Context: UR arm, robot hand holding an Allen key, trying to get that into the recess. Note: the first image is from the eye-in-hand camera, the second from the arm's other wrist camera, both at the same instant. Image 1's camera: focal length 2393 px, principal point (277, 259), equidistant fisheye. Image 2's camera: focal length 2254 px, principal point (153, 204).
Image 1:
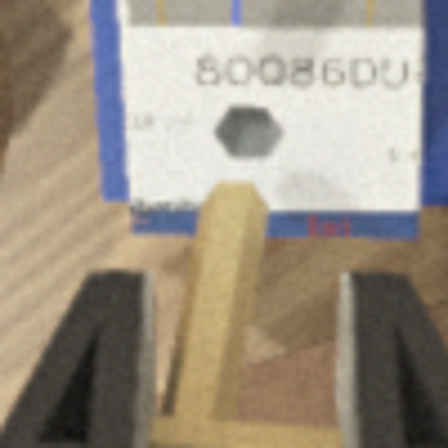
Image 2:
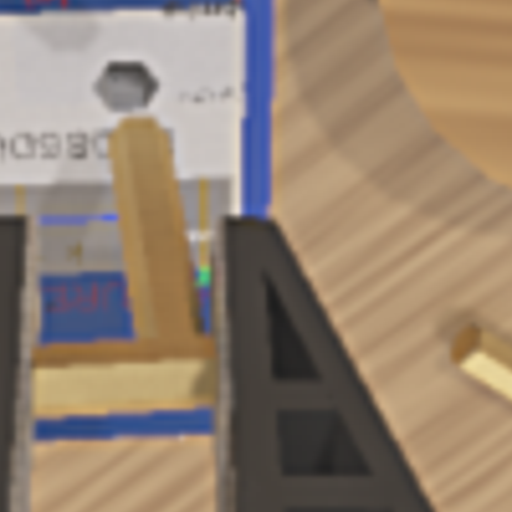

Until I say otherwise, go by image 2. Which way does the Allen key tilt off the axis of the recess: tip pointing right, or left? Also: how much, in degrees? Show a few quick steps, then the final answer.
Tip at (137, 136)
30 mm back along its center line: (173, 346)
If it were straight, that would be at (152, 348)
The difference has a component of 20.1 px right
At about 12.28 px/mm, that's 20.1 / 12.28 = 1.6 mm
Its tail end leans asin(1.6 / 30) = 3° that way, so its tip points left
Answer: 3° left

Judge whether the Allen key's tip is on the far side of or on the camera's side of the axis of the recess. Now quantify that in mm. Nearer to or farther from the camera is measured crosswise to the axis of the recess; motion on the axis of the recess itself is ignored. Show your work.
Image 2: tip at (137, 136), recess at (126, 86)
Image 1: tip at (235, 202), recess at (248, 132)
Let g be the gap along the axis, d the offset away from image 2's camera, and s the offset to the right in image 2
s ≈ 0.7 mm
In image 2 it looks 4.6 mm out along the axis: 0.56 g + 0.83 d = 4.6
In image 1 it looks 6.1 mm out along the axis: 0.56 g - 0.82 d + 0.11 s = 6.1
Solving: g = 9.5 mm, d = -0.9 mm
Answer: 0.9 mm to the camera's side

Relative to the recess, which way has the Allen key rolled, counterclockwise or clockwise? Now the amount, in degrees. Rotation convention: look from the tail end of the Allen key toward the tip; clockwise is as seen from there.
1° clockwise
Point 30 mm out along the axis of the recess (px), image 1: (231, 341)
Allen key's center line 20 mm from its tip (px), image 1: (209, 346)
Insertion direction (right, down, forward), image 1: [0.04, -0.60, 0.80]
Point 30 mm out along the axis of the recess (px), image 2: (139, 283)
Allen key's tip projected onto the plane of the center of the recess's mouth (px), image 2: (133, 78)
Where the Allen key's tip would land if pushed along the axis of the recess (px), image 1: (241, 140)
